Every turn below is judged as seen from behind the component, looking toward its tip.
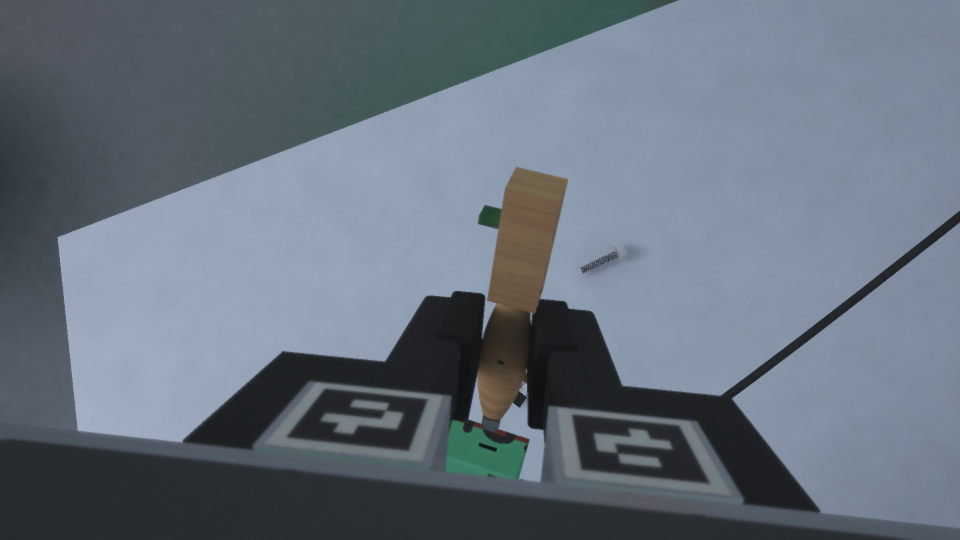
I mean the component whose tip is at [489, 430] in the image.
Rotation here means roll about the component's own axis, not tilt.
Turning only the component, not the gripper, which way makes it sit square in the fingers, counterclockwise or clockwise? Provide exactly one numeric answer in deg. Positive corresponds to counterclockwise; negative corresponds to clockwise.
10
